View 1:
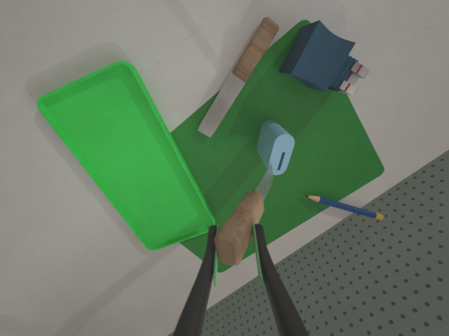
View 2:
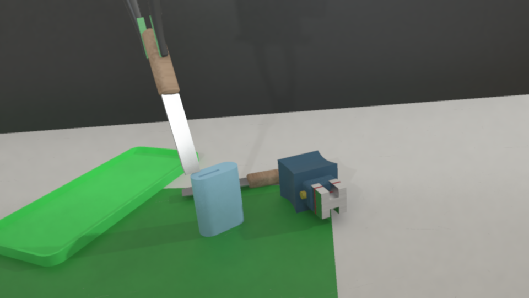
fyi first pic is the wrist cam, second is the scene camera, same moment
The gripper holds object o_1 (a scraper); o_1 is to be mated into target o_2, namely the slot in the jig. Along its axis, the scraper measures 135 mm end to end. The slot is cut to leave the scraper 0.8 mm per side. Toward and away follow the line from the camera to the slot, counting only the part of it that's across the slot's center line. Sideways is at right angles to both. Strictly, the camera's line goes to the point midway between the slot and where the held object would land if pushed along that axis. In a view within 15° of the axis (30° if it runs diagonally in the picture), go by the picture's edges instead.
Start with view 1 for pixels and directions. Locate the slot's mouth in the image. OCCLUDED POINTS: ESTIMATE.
x=281, y=161

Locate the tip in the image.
x=272, y=172

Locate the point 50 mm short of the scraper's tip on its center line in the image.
x=262, y=189

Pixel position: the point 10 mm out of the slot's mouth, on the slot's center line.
x=284, y=165

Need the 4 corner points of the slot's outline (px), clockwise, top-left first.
x=282, y=152, x=285, y=152, x=279, y=170, x=277, y=170

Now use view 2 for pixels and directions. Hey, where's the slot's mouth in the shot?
x=209, y=173

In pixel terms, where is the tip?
x=192, y=173

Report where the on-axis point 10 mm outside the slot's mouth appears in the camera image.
x=207, y=163

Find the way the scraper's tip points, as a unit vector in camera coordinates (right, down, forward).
[0.29, 0.96, -0.05]

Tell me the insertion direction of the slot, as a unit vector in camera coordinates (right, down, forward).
[0.09, 0.93, 0.37]

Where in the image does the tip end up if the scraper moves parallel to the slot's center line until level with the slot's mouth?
x=193, y=175

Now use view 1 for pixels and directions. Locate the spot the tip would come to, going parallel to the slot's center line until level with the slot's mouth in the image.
x=271, y=171

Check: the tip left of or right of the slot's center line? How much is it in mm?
Left, 13.5 mm

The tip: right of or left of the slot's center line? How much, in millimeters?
Left, 13.5 mm

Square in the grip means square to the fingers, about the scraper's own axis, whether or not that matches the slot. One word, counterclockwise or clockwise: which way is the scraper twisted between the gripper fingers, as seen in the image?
counterclockwise

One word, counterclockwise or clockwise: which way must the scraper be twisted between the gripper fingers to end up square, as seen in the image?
clockwise

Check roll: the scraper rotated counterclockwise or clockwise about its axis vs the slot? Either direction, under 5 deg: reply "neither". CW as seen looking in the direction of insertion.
Counterclockwise

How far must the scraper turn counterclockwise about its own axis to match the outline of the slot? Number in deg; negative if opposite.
-20

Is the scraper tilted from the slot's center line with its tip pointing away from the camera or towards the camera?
Away

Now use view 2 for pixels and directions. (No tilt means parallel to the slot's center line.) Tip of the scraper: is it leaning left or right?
Right.
